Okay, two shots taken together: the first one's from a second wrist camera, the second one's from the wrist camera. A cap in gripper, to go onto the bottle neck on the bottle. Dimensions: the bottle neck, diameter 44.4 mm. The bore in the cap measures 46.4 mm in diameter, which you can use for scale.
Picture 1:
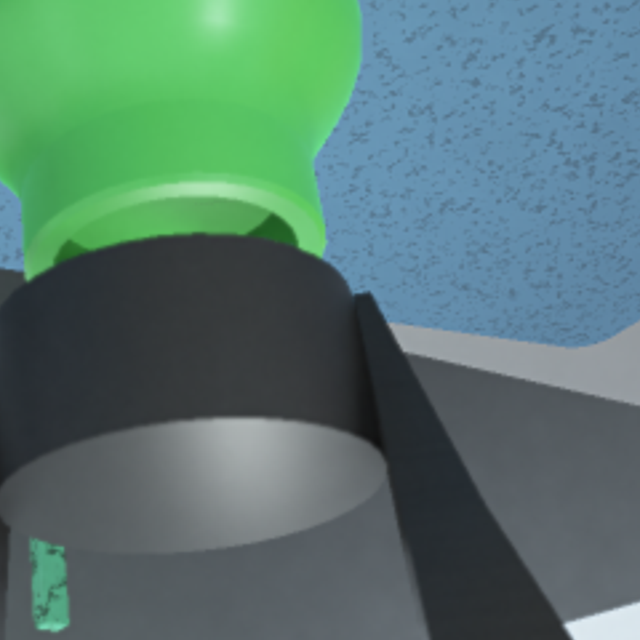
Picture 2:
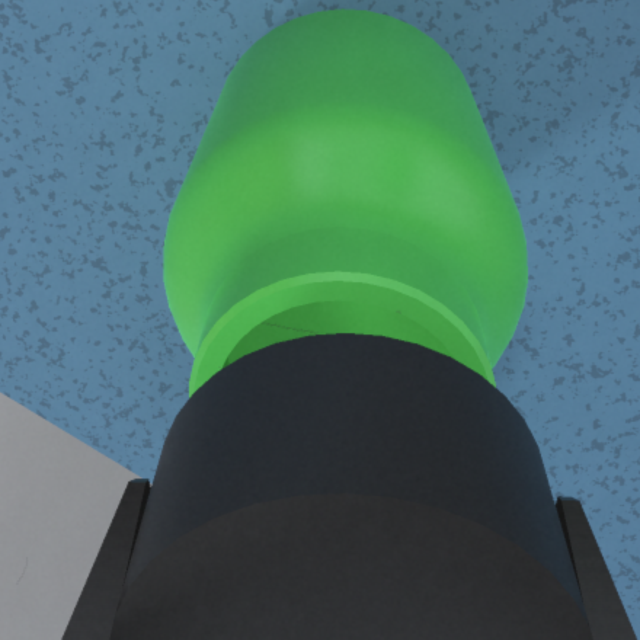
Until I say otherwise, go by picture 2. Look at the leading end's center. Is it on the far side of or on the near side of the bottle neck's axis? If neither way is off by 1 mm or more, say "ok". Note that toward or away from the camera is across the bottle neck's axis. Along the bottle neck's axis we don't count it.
far side
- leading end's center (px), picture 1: (169, 329)
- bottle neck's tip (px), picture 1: (174, 266)
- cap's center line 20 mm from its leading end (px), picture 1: (184, 462)
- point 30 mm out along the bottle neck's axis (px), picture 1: (197, 455)
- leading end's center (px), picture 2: (349, 494)
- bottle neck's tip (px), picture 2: (341, 409)
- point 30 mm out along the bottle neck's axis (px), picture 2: (338, 601)
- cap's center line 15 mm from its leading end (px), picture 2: (349, 599)
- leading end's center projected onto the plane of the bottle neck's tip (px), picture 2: (349, 428)
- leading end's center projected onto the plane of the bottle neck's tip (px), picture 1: (161, 256)
